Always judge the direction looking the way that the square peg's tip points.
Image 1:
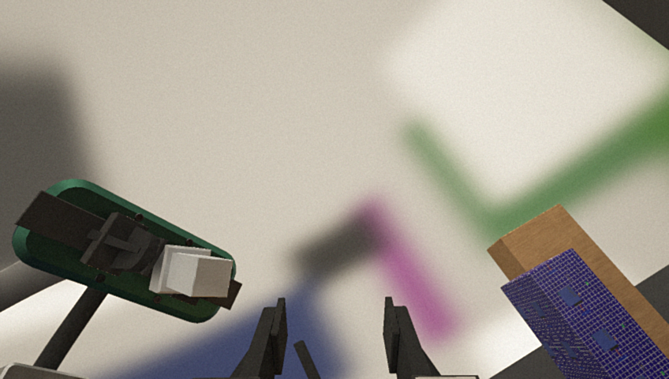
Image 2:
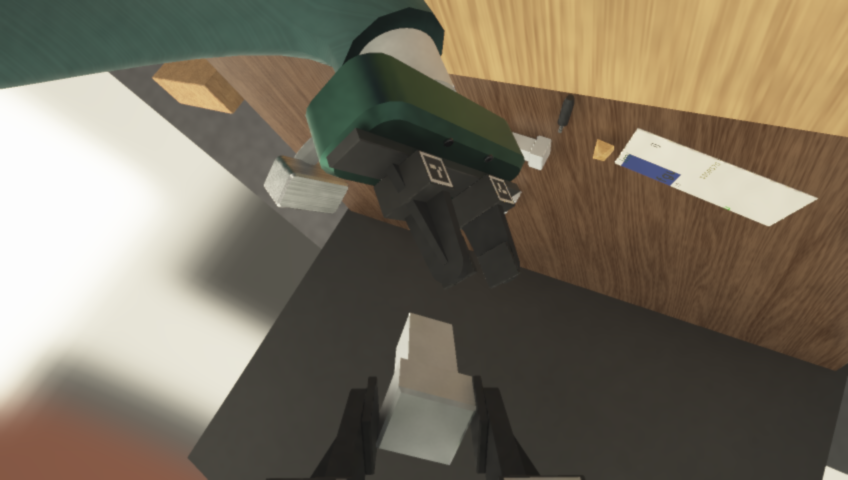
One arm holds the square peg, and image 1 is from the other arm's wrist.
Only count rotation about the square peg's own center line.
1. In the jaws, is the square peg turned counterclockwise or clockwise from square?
Clockwise
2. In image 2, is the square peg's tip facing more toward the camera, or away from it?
Away
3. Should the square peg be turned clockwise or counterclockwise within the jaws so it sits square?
Counterclockwise
